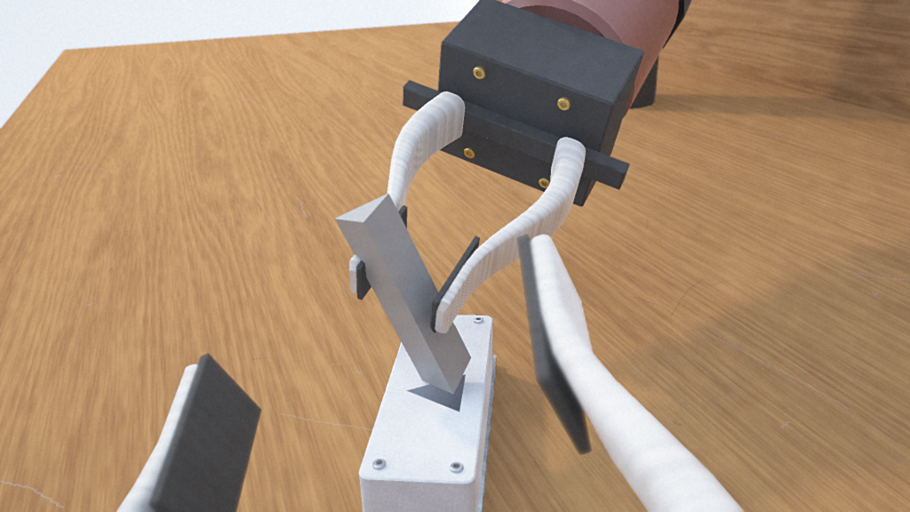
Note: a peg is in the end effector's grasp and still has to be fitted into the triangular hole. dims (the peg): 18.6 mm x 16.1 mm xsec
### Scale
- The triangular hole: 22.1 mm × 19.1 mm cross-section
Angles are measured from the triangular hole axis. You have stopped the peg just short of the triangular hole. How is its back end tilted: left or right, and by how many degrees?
Left, 22°
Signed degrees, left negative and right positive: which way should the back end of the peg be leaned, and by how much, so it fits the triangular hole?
+22°
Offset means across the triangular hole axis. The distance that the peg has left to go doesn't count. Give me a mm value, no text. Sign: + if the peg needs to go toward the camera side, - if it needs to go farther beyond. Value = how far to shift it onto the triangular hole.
2.8
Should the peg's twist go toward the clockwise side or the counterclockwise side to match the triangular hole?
counterclockwise
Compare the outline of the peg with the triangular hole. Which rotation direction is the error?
Clockwise
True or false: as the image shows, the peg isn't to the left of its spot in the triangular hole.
True
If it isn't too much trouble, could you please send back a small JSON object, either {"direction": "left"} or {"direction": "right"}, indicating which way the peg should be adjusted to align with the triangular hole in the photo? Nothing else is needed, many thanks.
{"direction": "left"}
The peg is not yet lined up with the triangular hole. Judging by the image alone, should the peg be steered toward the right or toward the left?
Toward the left
